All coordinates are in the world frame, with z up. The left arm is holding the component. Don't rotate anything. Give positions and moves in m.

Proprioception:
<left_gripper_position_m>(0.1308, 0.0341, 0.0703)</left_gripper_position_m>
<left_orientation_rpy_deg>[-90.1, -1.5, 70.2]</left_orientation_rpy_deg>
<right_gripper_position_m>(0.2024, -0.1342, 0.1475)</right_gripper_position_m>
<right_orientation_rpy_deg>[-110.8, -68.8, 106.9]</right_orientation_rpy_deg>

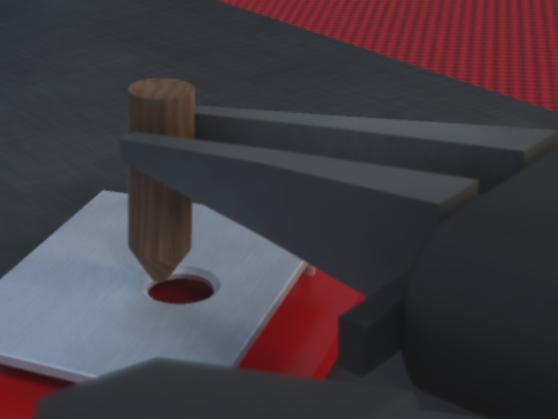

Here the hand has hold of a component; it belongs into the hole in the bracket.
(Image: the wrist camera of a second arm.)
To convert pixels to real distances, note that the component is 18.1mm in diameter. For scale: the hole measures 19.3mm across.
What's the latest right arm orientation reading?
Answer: [-110.8, -68.8, 106.9]
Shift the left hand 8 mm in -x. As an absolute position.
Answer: (0.1228, 0.0341, 0.0703)
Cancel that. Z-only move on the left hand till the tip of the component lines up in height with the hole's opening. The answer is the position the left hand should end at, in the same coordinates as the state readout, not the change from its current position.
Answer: (0.1308, 0.0341, 0.0690)
